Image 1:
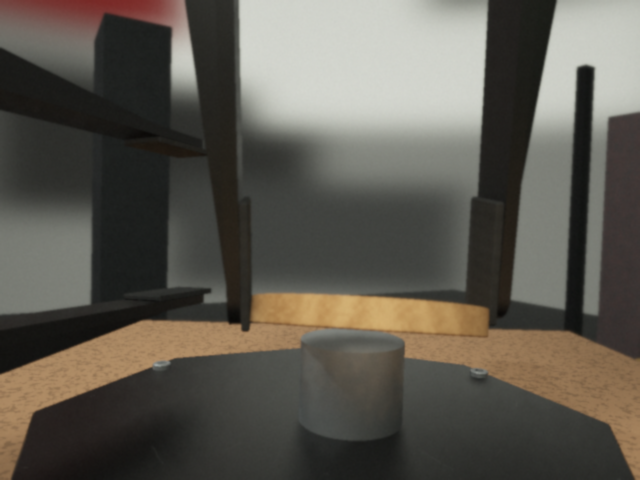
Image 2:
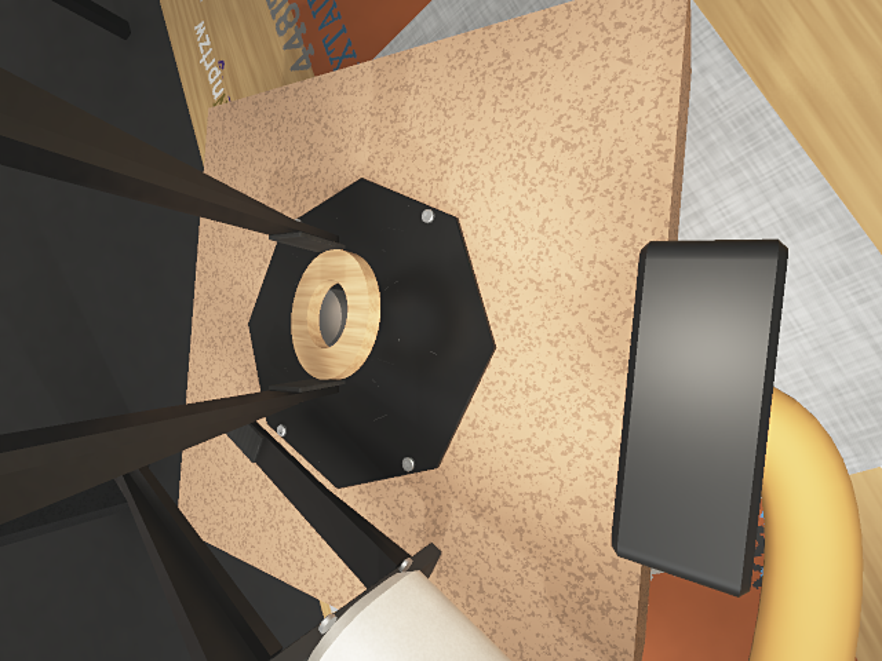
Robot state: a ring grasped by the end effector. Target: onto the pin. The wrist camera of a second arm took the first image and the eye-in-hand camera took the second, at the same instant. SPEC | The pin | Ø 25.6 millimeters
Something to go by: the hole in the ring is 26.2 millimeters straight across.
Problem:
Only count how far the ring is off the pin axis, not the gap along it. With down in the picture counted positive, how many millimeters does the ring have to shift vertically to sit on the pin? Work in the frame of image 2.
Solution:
1 mm
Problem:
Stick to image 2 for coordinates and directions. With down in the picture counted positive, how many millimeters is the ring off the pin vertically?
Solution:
-1 mm
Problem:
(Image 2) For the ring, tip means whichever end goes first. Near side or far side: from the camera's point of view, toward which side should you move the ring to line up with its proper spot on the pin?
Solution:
Far side
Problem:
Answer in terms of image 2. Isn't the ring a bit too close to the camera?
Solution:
Yes
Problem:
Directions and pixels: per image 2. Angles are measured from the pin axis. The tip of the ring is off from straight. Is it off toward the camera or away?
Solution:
toward
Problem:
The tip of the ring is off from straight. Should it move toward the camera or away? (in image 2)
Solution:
away
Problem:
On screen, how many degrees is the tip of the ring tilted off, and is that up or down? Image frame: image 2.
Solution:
2°, down
